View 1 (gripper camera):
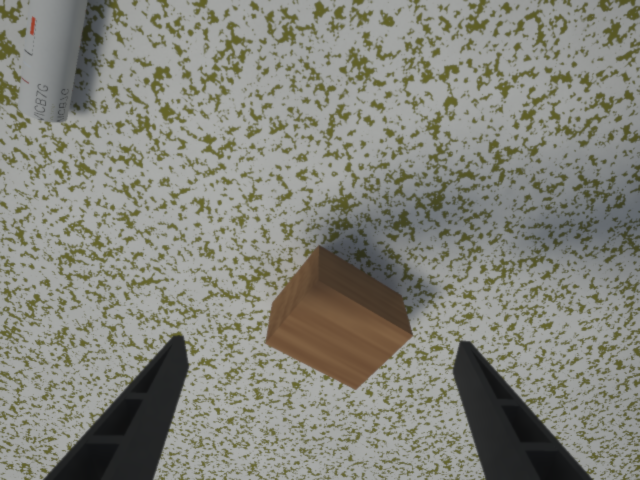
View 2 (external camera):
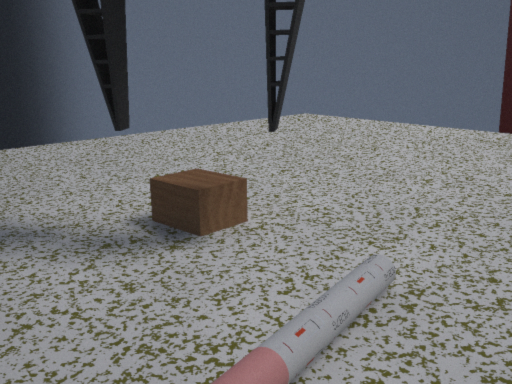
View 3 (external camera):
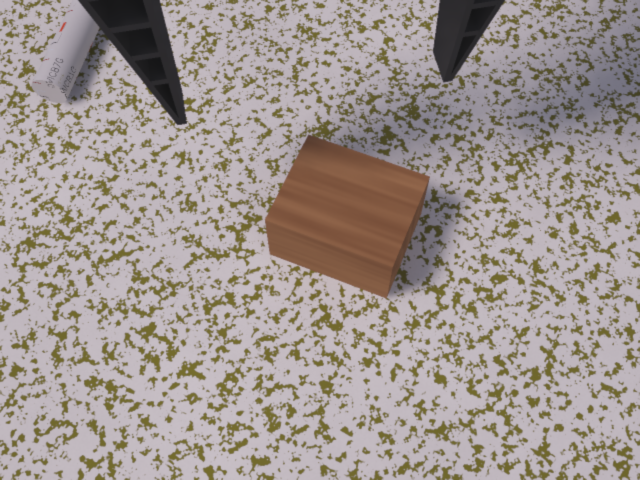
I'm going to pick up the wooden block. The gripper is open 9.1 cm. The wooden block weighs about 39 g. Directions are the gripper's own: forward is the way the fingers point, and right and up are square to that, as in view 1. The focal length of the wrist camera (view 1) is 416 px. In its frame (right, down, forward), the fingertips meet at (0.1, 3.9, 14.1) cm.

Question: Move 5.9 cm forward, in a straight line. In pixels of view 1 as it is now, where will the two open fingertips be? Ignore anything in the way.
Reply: (222, 259) and (419, 263)

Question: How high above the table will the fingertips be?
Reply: 0.7 cm

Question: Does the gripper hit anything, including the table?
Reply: No

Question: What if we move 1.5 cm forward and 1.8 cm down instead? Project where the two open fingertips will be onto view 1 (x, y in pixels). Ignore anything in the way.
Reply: (203, 357) and (436, 362)

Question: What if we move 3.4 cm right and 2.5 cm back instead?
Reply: (281, 415) and (597, 420)

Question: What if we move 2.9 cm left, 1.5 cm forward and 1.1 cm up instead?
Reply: (113, 295) and (370, 300)

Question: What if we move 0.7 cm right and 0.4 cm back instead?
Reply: (205, 359) and (480, 364)

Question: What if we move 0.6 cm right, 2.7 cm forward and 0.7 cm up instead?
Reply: (219, 287) and (455, 292)
